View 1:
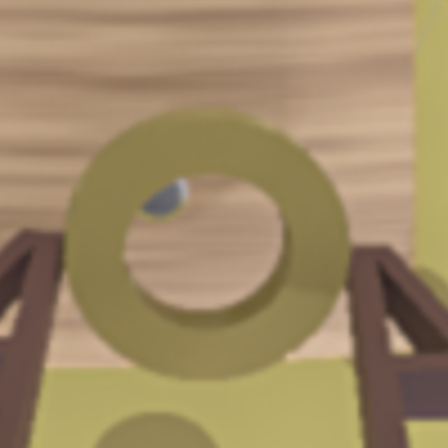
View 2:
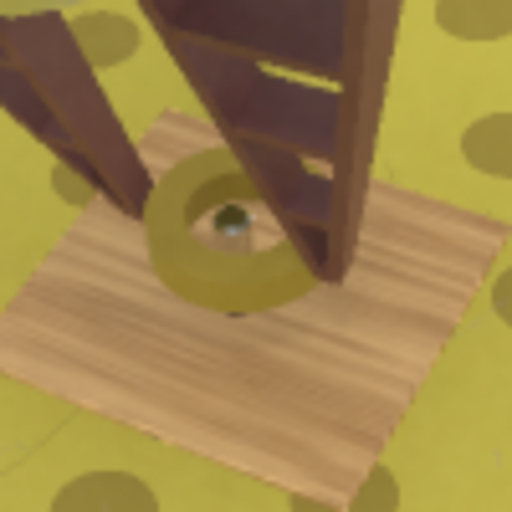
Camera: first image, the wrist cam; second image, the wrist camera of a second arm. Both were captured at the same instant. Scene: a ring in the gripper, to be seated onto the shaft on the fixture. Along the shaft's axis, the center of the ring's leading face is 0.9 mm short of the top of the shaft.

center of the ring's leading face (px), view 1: (202, 236)
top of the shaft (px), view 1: (158, 195)
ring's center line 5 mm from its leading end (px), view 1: (207, 249)
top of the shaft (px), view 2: (231, 216)
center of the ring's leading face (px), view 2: (243, 241)
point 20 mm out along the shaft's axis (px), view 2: (224, 120)
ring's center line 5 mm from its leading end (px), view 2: (241, 218)
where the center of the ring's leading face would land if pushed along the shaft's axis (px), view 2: (243, 245)
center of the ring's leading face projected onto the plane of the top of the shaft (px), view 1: (201, 234)

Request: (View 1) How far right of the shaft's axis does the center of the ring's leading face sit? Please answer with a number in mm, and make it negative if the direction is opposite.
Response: 3.0

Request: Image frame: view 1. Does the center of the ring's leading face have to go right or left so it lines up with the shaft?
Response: left

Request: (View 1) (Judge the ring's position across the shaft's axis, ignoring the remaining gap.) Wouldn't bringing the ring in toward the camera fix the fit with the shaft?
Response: Yes

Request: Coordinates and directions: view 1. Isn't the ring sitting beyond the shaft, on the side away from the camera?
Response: Yes

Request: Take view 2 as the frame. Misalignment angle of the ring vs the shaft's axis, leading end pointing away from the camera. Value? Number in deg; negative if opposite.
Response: 0

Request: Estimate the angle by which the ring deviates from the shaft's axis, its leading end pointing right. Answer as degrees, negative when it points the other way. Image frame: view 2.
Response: 0
